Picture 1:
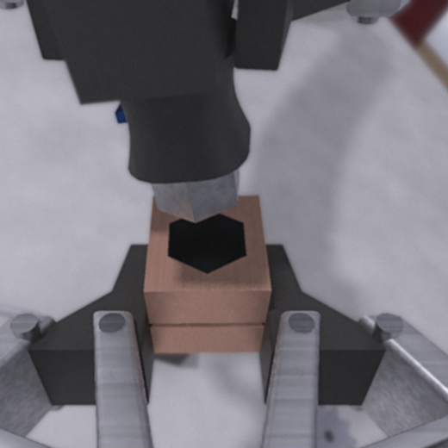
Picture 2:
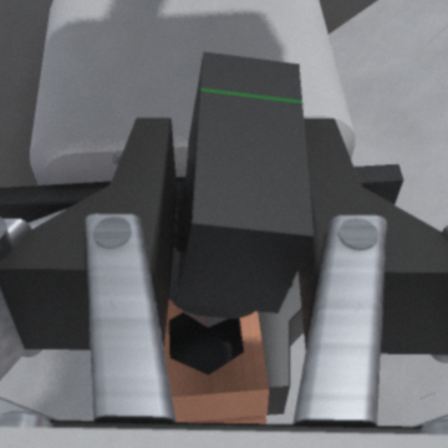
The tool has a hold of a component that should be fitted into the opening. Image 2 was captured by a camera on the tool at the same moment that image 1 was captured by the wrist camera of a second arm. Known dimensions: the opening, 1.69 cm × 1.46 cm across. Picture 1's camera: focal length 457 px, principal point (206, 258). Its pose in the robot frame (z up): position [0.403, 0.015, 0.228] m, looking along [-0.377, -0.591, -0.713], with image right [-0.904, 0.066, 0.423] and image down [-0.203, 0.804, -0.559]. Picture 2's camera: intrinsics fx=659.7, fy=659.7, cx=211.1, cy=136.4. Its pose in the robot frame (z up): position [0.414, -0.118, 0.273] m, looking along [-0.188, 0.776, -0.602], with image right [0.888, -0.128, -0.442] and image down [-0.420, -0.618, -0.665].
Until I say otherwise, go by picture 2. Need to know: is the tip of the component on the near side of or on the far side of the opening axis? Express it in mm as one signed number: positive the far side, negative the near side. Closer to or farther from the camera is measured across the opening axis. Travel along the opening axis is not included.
1.6
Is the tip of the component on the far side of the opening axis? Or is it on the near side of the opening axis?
far side
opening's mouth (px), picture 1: (206, 238)
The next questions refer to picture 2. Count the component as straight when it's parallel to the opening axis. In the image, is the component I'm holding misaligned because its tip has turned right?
No
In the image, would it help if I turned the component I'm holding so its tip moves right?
Yes
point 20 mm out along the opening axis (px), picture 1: (207, 153)
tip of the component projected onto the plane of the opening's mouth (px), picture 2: (210, 328)
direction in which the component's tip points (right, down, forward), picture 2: [-0.14, 0.66, 0.74]
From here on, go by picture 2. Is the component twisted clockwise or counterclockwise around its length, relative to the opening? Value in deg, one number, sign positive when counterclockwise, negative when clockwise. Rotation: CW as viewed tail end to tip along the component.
-6
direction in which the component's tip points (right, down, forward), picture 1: [0.15, 0.72, 0.68]
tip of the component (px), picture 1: (200, 195)
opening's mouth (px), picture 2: (205, 336)
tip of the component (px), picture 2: (208, 291)
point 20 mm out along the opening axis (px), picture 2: (202, 275)
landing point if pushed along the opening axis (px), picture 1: (201, 245)
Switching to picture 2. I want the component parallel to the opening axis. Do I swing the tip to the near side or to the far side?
near side
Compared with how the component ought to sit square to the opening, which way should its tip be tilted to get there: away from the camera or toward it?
Toward it
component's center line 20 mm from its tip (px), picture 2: (225, 233)
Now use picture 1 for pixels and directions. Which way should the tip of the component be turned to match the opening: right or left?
Left
